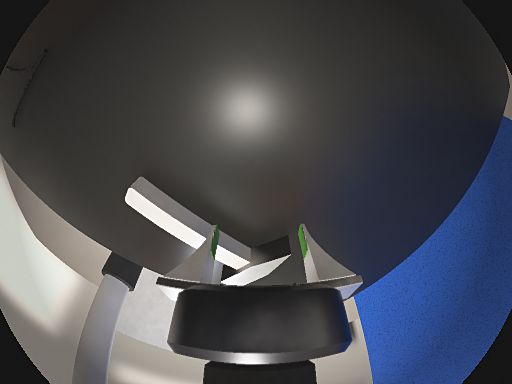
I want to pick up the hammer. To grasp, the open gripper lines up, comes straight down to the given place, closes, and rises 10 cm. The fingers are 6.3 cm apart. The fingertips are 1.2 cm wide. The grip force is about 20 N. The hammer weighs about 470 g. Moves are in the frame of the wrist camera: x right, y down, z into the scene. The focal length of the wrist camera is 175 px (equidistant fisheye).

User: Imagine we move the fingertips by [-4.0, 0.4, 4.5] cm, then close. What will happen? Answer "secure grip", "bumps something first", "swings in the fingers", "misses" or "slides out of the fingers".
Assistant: bumps something first

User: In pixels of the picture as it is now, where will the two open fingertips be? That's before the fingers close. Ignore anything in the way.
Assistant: [191, 222] and [249, 223]
